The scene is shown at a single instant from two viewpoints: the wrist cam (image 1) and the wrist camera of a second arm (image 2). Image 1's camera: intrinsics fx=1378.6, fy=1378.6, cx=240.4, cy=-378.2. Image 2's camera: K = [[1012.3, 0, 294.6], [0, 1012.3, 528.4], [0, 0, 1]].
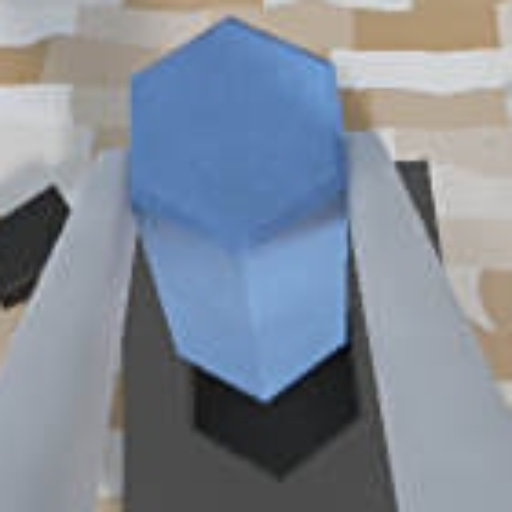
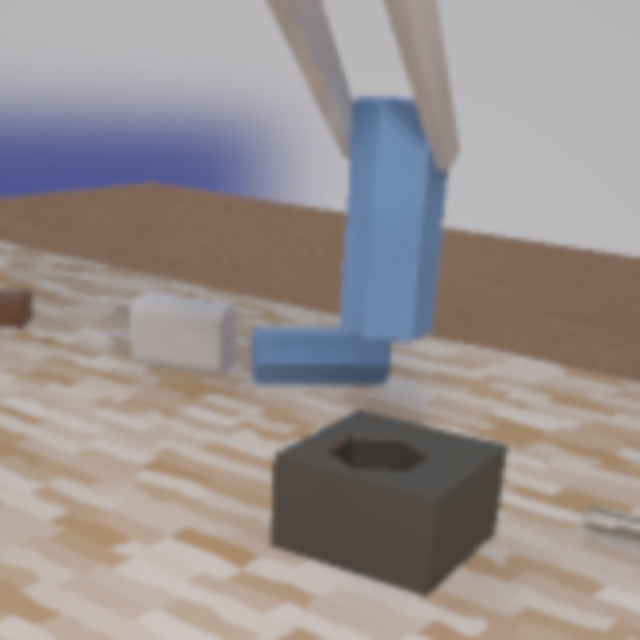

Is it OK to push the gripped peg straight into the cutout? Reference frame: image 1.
Yes. It's lined up and straight, so guide it straight in.
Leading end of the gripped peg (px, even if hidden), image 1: [258, 298]
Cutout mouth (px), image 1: [273, 366]
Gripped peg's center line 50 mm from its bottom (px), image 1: [241, 173]
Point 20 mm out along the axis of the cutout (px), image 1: [269, 332]
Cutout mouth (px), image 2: [378, 452]
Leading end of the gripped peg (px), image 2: [385, 333]
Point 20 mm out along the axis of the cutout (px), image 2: [383, 391]
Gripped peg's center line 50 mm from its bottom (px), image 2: [399, 156]
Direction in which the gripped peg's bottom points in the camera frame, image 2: [-0.04, 0.90, 0.43]
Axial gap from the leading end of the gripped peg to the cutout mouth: 38.1 mm
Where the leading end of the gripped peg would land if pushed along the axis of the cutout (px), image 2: [376, 451]
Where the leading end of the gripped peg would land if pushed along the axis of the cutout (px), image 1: [267, 366]
